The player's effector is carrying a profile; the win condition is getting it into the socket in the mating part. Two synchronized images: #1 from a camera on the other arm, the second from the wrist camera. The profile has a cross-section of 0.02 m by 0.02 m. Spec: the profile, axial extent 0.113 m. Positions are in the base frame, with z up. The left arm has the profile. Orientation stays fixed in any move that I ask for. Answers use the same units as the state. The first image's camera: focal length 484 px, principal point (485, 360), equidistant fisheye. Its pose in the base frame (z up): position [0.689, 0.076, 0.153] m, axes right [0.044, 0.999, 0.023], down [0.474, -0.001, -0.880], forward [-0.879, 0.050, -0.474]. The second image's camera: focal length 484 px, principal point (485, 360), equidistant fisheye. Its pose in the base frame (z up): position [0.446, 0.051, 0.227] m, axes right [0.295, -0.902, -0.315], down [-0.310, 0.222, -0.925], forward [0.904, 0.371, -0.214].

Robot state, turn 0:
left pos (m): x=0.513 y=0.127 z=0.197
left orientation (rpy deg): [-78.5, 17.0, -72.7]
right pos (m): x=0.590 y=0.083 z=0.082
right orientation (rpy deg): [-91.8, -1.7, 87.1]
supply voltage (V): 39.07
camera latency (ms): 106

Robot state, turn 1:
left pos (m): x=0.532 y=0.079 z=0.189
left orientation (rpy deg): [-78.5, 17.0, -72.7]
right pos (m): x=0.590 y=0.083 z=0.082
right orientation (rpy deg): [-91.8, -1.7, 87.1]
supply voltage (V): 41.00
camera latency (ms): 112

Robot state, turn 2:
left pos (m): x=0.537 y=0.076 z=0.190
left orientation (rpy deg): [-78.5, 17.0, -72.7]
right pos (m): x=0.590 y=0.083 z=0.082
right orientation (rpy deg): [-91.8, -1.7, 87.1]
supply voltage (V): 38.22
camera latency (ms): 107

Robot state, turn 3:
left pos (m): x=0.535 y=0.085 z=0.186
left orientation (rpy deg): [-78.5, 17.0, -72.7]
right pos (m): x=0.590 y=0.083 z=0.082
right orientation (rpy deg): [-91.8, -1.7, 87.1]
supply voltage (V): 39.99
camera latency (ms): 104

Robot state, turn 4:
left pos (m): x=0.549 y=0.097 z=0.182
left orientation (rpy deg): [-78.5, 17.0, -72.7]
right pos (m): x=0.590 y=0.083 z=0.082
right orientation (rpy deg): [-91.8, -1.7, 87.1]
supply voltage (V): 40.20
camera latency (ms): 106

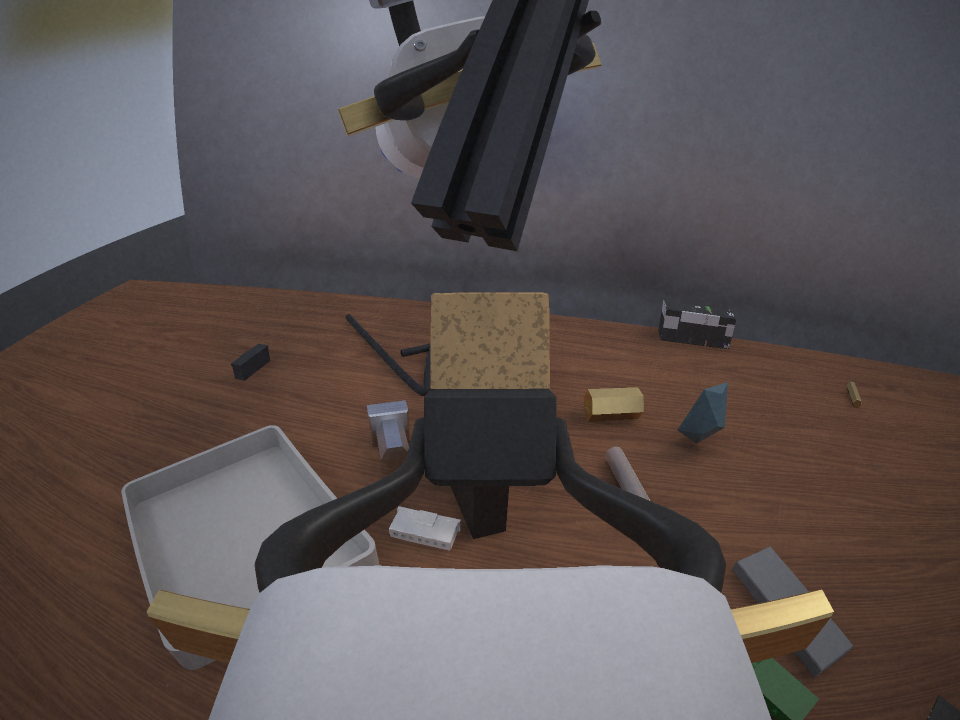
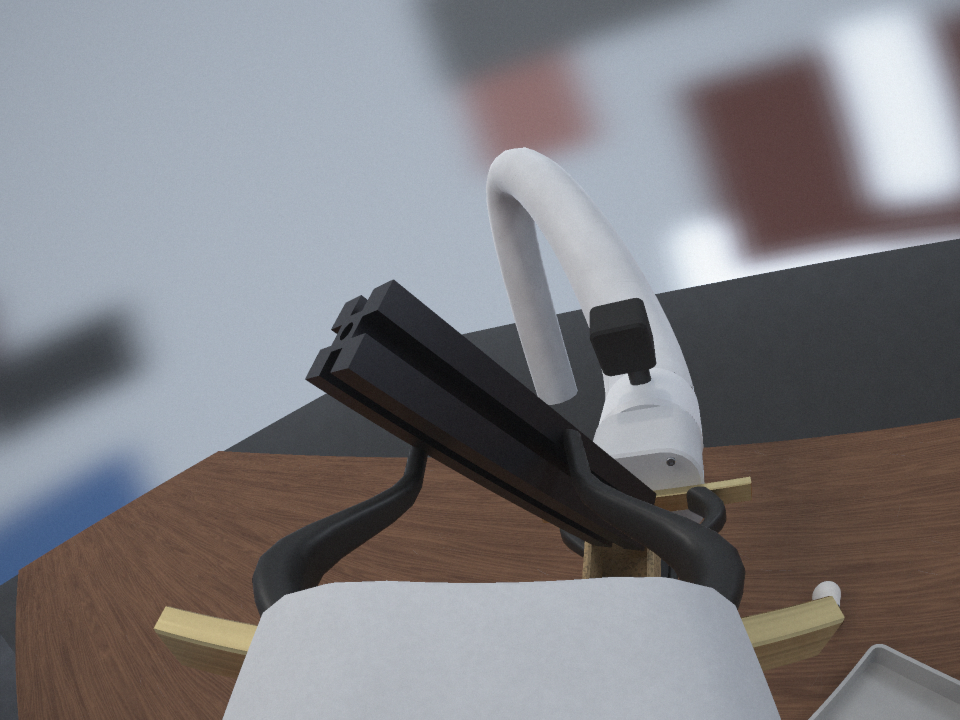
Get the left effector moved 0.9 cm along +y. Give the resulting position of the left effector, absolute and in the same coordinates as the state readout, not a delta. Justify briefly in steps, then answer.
Now at x=0.549 y=0.097 z=0.182
Move by x=0.000 y=0.009 z=0.000
x: 0.549 + 0.000 = 0.549
y: 0.097 + 0.009 = 0.106
z: 0.182 + 0.000 = 0.182
Final answer: x=0.549 y=0.106 z=0.182
